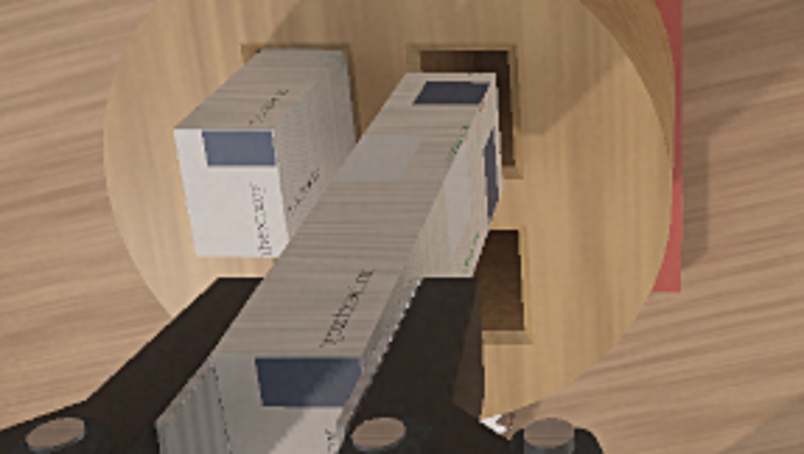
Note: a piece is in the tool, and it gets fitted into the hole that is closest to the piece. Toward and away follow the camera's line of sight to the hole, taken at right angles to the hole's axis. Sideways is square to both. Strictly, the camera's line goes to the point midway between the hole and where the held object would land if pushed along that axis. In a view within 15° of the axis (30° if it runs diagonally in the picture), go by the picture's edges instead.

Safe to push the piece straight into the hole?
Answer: Yes. It's lined up and straight, so guide it straight in.
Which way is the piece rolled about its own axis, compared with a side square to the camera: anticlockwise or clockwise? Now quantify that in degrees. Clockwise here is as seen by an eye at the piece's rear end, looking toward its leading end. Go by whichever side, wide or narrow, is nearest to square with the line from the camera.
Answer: Anticlockwise, 28°
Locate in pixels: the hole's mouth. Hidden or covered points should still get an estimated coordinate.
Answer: [466, 113]
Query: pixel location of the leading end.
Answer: [456, 131]
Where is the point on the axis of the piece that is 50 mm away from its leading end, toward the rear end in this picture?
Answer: [383, 276]
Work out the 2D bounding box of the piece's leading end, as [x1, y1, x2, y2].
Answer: [407, 71, 503, 188]
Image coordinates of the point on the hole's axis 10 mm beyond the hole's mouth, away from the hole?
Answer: [455, 134]
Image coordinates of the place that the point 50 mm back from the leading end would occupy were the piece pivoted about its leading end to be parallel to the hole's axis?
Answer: [383, 275]
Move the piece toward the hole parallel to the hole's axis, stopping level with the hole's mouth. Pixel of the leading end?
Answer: [466, 111]
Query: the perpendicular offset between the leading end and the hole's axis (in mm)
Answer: 0 mm
